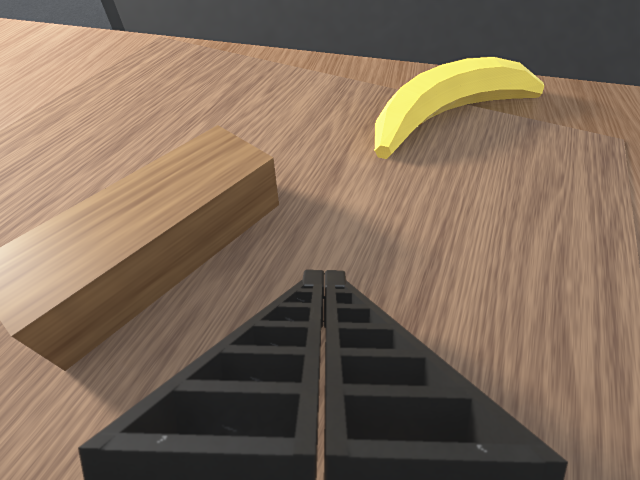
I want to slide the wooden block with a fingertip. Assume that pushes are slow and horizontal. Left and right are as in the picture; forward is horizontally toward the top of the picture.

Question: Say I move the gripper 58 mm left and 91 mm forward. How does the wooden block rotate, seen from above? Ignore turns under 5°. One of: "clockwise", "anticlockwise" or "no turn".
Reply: anticlockwise

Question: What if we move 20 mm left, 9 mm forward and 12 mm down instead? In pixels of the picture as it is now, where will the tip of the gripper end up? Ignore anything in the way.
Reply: (283, 286)
